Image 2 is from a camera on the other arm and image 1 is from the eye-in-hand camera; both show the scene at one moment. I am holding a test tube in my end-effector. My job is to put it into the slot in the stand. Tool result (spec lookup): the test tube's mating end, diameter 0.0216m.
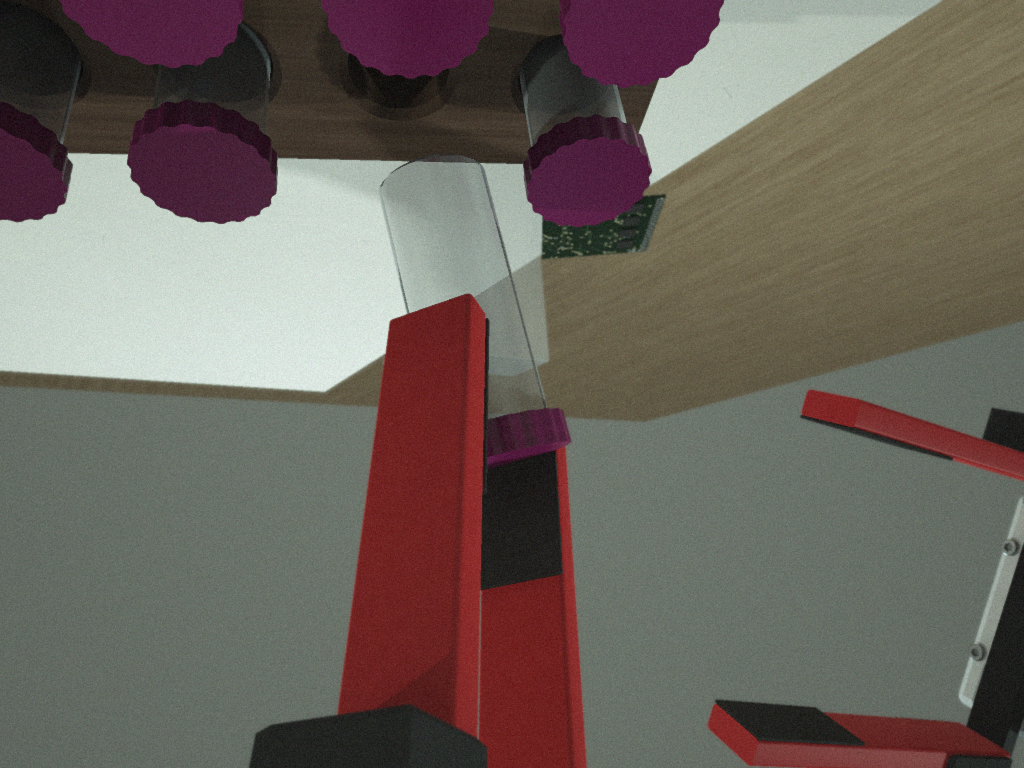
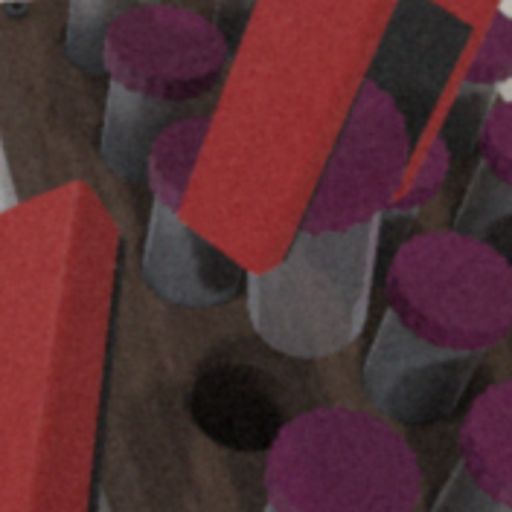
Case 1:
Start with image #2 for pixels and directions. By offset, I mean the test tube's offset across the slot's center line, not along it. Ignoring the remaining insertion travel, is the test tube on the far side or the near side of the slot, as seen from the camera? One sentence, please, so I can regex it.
It is on the near side.
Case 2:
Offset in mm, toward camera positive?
2.1 mm
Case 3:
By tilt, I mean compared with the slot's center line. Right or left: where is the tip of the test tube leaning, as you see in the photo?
right
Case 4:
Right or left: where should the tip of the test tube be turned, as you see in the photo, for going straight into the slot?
left
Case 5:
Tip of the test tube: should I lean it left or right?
Left.
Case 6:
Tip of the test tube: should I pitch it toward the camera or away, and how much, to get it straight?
Toward, 17°
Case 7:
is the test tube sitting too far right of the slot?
yes
